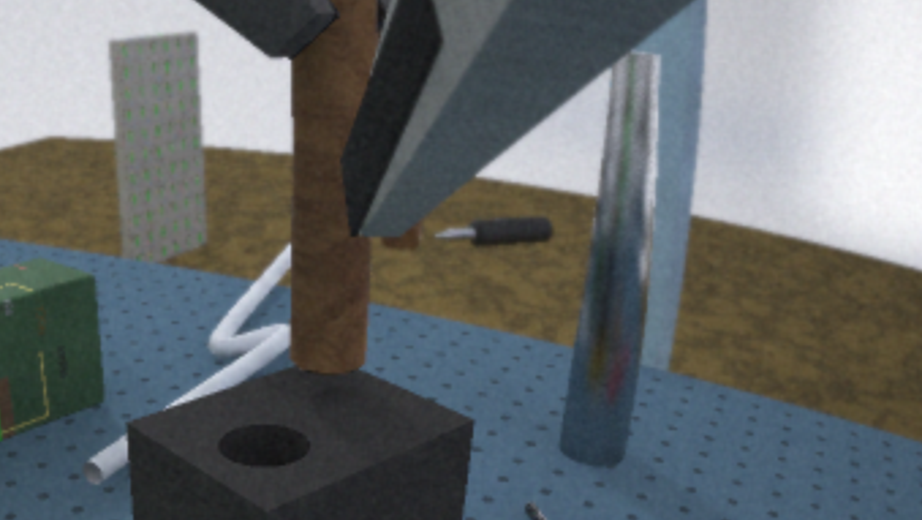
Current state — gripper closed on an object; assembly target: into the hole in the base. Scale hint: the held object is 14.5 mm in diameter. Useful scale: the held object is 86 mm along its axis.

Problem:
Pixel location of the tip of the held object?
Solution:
(327, 361)
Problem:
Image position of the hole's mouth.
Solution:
(264, 444)
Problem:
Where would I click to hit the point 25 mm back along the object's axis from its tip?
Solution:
(331, 234)
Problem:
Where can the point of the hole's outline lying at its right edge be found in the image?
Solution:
(310, 445)
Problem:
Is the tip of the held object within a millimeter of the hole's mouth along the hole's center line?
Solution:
No
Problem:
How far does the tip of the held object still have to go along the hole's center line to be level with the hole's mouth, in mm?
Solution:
4.9 mm
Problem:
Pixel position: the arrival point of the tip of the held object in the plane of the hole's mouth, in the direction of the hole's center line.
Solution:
(327, 385)
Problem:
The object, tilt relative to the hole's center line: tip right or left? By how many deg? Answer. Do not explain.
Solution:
0.8 degrees left
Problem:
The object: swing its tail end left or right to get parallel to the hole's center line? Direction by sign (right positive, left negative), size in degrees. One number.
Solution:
-0.8
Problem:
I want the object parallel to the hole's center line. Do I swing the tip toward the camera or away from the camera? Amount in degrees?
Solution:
0.6 degrees toward
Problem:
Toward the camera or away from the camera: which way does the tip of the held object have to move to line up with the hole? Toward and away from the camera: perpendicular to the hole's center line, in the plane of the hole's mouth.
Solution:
Toward
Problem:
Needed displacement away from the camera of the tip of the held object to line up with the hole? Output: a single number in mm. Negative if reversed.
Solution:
-25.2
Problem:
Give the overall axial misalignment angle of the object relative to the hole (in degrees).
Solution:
1.1
